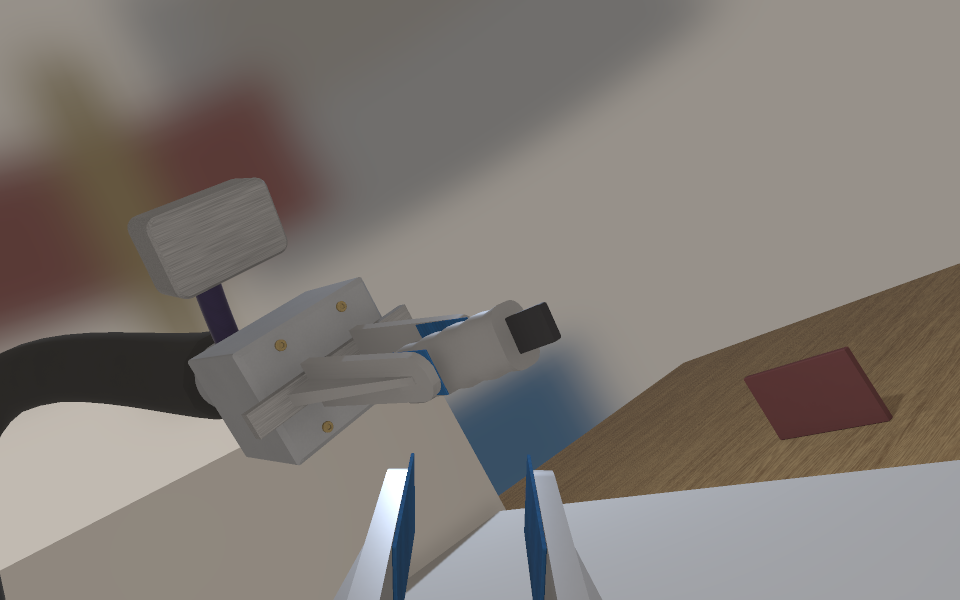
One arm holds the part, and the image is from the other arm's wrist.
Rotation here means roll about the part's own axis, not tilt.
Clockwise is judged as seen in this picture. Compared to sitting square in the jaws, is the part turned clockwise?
Yes
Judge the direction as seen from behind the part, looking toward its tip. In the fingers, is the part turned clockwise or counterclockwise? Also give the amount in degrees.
Counterclockwise, 12°
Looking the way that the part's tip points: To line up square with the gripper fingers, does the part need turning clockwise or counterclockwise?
Clockwise
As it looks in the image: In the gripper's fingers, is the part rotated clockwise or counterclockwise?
Clockwise
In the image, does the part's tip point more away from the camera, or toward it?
Toward
